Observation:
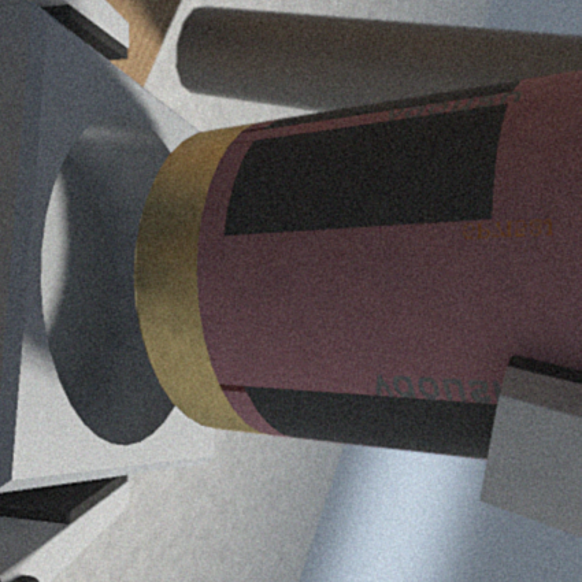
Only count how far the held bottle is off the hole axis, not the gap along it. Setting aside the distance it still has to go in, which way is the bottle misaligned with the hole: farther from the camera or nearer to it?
Farther

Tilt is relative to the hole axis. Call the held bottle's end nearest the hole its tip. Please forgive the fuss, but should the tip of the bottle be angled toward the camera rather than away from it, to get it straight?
Yes

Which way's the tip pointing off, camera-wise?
Away from the camera.

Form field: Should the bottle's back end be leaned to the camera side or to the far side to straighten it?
The back end should be leaned 10° to the far side.
